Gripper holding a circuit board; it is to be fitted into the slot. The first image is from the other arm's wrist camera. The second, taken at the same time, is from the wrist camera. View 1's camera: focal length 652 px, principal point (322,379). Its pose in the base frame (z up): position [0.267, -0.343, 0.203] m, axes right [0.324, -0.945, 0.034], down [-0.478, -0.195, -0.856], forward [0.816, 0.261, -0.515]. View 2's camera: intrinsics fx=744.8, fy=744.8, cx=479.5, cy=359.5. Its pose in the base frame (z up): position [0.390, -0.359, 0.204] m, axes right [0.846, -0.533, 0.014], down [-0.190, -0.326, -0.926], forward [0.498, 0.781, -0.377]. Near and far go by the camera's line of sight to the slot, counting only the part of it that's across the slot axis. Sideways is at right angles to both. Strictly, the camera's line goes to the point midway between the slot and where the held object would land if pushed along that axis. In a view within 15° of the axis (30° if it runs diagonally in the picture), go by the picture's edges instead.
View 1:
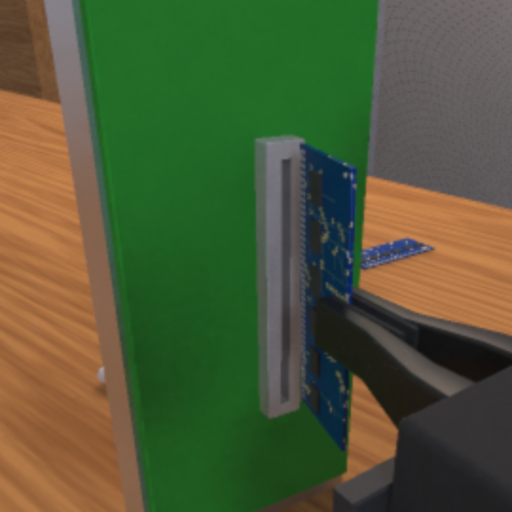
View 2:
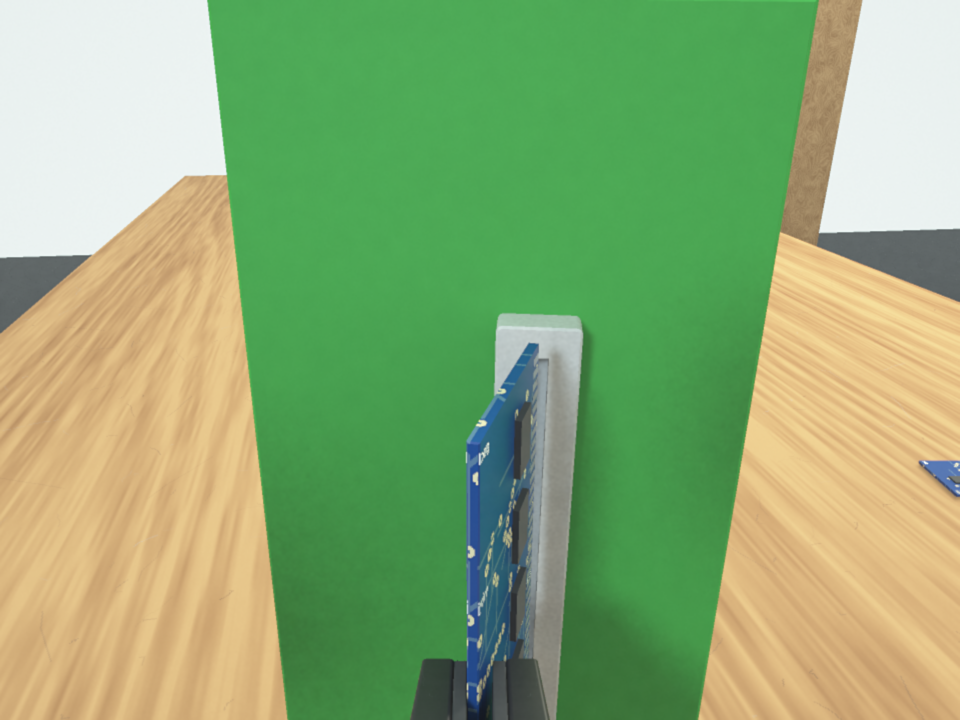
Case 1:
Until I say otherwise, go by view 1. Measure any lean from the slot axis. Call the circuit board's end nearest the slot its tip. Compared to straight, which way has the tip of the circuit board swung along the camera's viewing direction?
Away from the camera
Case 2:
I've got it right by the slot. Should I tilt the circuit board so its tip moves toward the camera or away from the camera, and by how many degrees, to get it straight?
Tip toward the camera, 10°
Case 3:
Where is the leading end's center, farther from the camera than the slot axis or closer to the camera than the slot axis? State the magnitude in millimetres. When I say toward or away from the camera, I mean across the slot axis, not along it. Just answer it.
5.0 mm closer
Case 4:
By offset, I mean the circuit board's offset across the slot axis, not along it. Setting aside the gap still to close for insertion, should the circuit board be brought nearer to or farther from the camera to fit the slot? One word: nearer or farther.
farther
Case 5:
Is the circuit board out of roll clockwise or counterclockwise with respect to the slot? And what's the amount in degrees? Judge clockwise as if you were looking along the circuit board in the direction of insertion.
1 degree counterclockwise
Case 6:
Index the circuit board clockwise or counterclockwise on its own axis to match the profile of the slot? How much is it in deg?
1 degree clockwise
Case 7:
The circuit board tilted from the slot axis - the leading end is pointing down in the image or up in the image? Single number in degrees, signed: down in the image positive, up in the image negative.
-6
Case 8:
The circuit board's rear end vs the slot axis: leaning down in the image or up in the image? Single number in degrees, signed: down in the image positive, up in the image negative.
+6
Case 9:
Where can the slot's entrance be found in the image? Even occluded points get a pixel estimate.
(285,293)
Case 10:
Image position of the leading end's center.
(302,284)
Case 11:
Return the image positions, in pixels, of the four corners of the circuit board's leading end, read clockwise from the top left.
(299,151), (304,150), (305,392), (301,393)
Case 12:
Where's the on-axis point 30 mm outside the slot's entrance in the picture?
(336,326)
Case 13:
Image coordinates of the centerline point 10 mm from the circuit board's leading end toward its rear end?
(314,295)
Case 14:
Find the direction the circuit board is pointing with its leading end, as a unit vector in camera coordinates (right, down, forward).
[-0.40, -0.47, 0.79]
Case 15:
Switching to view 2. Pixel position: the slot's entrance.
(527,576)
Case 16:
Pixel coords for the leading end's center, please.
(526,582)
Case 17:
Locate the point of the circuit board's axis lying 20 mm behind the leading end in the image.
(498,664)
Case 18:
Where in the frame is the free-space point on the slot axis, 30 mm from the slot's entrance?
(525,702)
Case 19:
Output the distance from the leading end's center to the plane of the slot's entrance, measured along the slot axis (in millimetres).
11.1
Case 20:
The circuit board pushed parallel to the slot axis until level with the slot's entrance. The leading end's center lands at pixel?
(527,543)
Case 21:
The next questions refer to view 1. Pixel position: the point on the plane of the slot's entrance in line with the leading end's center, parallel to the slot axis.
(284,272)
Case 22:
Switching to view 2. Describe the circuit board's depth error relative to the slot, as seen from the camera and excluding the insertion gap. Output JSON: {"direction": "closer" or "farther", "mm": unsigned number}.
{"direction": "closer", "mm": 7.6}
